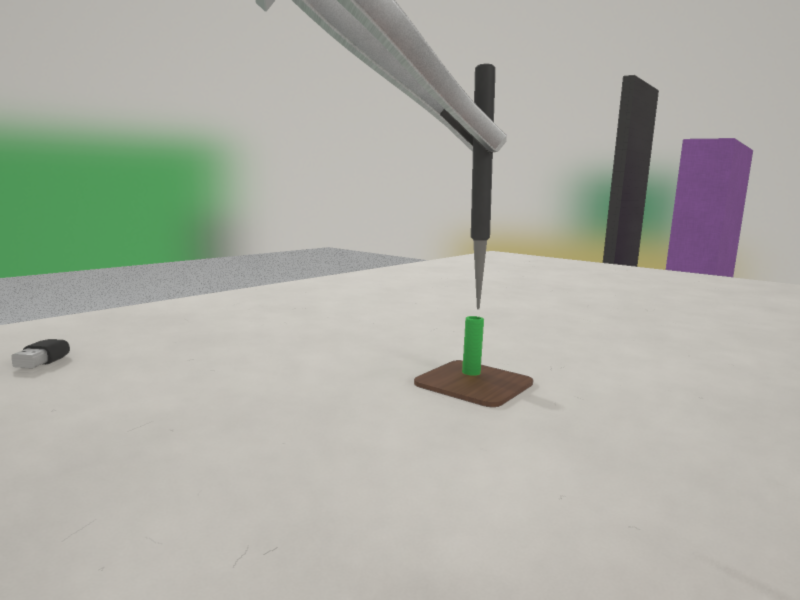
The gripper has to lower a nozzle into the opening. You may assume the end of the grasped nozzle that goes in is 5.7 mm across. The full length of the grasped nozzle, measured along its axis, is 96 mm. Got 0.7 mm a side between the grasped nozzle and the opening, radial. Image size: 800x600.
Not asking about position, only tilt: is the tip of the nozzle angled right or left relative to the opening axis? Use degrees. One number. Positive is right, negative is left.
+2

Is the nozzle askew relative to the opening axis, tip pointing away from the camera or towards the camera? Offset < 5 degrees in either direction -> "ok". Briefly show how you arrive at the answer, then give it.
If it were straight, the nozzle would be seen about 78° from end-on
It's seen about 77° from end-on
Its rear end leans 78 - 77 = 1° towards the camera, so its tip points away from the camera
So: ok

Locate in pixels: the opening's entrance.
[474, 318]

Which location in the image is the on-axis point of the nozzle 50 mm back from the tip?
[481, 187]

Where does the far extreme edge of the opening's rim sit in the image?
[474, 316]

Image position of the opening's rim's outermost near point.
[474, 319]

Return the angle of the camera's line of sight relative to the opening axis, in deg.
77 degrees

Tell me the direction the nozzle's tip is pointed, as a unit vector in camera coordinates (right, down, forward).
[0.00, 0.98, 0.21]

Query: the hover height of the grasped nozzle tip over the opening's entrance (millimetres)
23.9 mm

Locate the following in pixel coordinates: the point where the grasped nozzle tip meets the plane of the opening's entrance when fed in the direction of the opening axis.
[474, 364]
